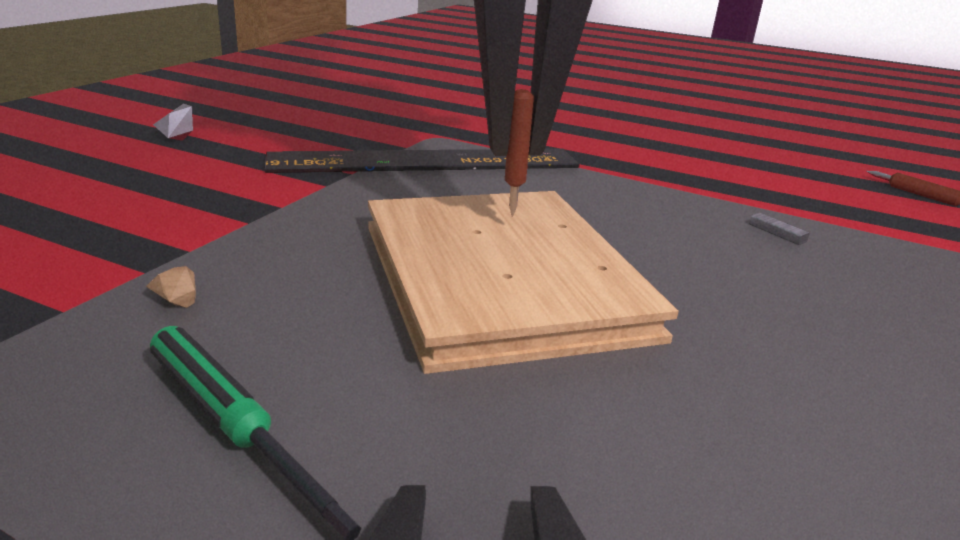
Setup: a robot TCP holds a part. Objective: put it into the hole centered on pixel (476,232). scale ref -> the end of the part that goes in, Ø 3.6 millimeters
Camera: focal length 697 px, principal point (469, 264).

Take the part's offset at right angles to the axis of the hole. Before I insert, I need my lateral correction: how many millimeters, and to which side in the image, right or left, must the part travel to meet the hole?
14.8 mm, left

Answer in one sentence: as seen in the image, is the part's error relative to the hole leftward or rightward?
Its error is rightward.

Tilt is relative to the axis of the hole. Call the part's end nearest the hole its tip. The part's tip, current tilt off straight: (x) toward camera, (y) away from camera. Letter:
y

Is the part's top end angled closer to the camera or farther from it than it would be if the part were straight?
It's angled closer to the camera.

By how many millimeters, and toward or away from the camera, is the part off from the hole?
5.7 mm away from the camera.
